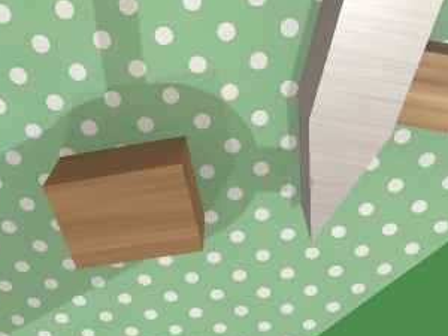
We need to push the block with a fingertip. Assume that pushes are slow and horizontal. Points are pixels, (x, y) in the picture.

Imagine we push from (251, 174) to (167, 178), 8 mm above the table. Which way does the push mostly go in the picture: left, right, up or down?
left

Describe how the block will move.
It slides, and turns counterclockwise by about 5° (seen from above).
